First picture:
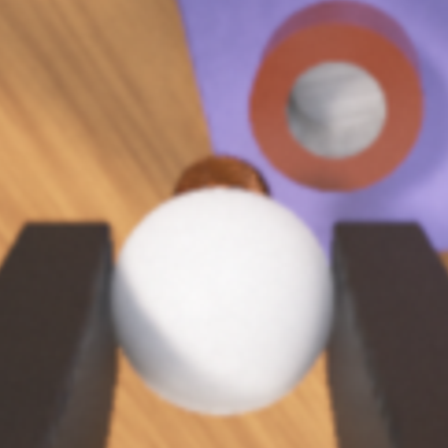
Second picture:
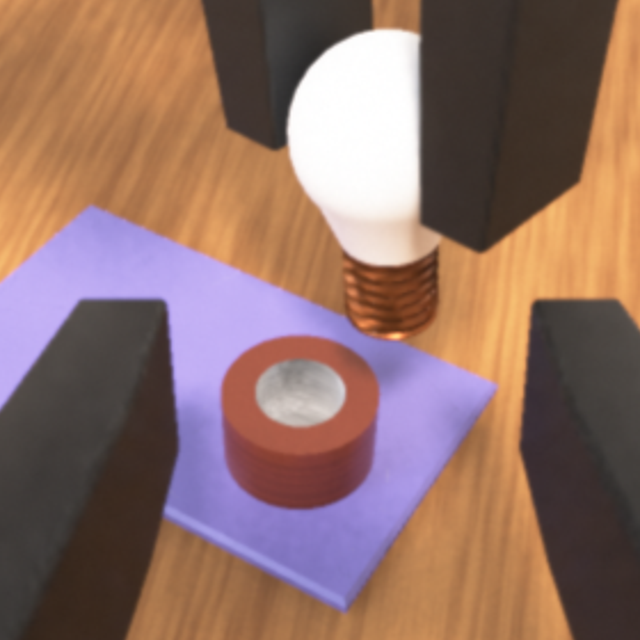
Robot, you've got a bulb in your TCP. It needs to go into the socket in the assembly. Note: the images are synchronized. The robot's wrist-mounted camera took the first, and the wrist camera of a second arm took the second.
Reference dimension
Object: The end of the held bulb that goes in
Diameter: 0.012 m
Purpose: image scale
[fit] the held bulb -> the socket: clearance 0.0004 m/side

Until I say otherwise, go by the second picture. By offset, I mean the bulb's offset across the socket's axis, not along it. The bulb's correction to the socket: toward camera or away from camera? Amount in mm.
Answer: Away from camera, 5 mm.
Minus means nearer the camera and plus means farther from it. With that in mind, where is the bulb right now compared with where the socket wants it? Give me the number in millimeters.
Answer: -5 mm
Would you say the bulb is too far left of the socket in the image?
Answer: No
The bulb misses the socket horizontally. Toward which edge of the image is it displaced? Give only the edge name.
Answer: right
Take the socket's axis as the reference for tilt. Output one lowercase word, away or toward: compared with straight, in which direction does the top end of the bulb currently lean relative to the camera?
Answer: away
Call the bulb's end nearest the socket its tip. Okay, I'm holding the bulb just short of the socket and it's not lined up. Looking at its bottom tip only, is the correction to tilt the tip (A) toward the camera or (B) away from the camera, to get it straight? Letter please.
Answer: B
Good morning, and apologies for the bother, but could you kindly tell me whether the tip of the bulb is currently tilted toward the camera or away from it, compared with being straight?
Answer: Toward
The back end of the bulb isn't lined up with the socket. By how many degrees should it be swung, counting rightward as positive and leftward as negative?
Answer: +5°
